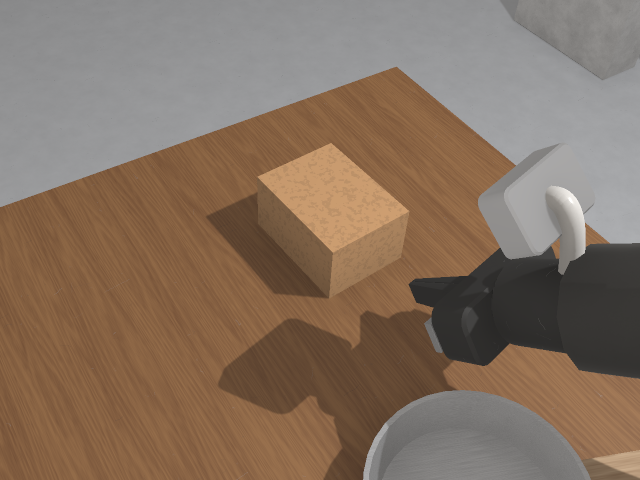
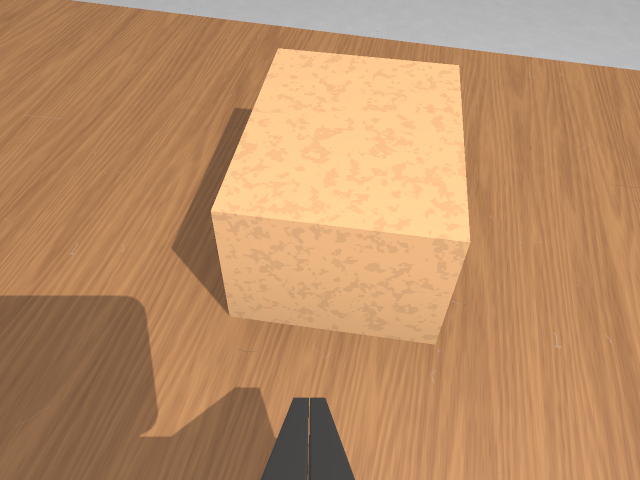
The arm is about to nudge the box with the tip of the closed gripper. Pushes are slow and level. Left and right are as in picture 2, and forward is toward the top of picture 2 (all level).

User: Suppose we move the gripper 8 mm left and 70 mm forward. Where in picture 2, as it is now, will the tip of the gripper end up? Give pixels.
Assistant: (288, 225)

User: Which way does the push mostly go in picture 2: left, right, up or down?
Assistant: up

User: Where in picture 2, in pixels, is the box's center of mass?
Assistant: (350, 184)

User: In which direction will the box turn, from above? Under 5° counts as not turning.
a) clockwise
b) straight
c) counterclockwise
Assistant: a
